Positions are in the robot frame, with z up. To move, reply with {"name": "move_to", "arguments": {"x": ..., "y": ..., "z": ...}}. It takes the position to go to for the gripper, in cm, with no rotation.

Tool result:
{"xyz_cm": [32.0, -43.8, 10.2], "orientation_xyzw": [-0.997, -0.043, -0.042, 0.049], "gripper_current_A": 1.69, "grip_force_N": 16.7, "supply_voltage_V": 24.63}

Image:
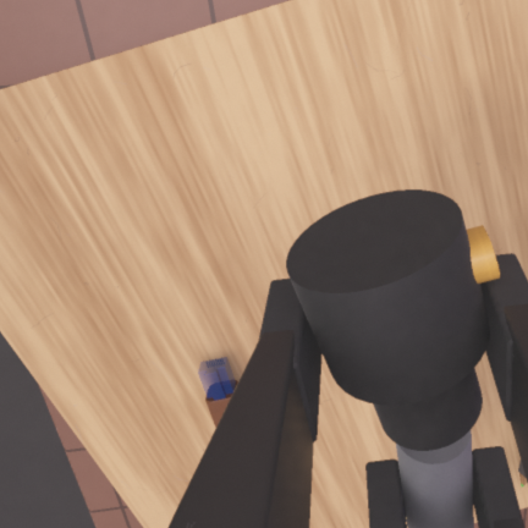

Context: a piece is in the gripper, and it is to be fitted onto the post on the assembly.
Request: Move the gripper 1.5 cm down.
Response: {"name": "move_to", "arguments": {"x": 32.0, "y": -43.8, "z": 8.7}}

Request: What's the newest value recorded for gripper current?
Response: 1.69 A
